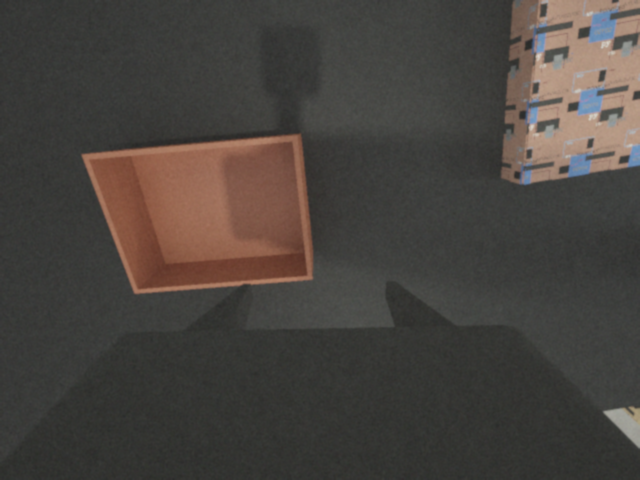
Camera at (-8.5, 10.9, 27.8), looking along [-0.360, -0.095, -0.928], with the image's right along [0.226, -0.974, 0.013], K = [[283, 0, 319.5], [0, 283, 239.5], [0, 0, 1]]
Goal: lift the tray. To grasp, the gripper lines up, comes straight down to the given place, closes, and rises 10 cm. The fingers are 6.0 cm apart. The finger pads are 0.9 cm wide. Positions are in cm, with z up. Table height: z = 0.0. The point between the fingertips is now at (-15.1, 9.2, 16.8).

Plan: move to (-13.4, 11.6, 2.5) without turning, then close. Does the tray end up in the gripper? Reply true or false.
true
